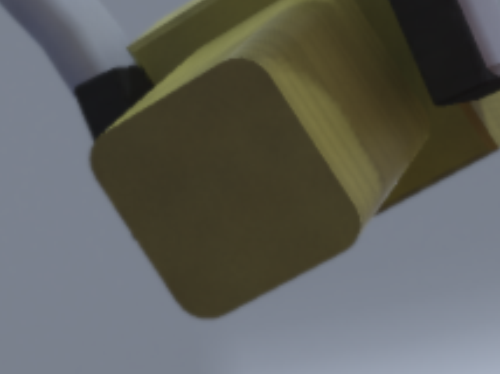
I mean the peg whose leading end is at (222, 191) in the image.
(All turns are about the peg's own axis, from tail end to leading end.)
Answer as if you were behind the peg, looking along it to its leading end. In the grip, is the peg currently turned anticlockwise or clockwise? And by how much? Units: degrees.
Clockwise, 4.8°
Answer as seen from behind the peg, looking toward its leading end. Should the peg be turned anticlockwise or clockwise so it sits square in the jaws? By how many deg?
Anticlockwise, 4.8°
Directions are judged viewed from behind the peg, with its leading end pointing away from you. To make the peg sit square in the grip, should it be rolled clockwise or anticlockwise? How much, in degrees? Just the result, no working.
Anticlockwise, 4.8°
